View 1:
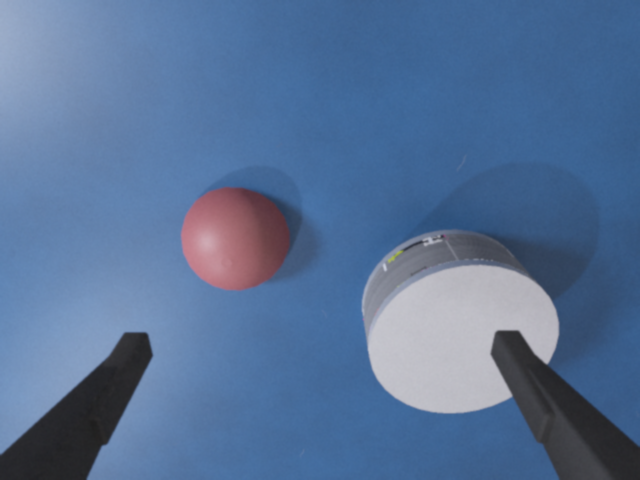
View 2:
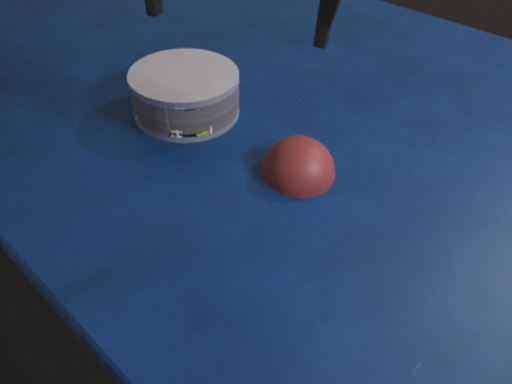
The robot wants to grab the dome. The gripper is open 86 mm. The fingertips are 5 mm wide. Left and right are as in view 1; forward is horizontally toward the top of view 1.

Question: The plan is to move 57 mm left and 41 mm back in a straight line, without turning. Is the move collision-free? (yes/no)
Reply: yes
